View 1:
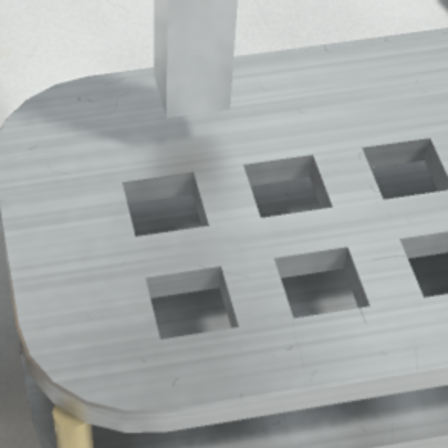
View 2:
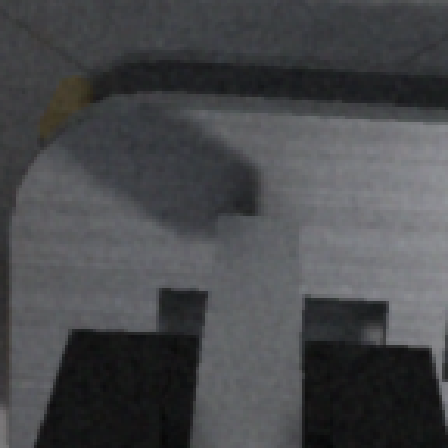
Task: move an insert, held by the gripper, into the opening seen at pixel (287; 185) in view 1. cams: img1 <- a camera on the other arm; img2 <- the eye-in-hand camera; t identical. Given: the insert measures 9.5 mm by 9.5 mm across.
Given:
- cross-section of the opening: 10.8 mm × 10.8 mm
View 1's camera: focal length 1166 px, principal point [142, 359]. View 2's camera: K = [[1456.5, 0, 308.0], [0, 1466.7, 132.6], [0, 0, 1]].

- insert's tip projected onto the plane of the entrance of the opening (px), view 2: [257, 228]
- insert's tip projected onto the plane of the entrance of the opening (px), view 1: [190, 129]
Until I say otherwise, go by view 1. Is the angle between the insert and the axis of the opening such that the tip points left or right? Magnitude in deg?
0 degrees
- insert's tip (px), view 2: [256, 252]
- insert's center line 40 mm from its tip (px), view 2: [247, 427]
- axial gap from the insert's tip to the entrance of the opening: 7 mm
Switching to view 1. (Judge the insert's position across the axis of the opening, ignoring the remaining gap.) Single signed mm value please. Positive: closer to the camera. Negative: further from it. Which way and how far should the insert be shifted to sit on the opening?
10
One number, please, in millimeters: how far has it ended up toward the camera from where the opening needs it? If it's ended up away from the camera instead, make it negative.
-10 mm
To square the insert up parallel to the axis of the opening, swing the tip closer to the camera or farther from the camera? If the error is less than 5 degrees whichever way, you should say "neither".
neither
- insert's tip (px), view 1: [191, 92]
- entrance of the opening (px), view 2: [343, 337]
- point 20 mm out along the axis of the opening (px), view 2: [349, 418]
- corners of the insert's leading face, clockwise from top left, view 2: [218, 213], [298, 217], [294, 291], [215, 287]
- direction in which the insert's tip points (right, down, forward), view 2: [-0.01, -0.32, 0.95]
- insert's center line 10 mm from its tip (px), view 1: [193, 38]
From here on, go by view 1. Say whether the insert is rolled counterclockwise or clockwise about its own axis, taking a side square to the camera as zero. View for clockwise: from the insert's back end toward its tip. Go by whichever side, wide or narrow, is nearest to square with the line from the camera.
counterclockwise
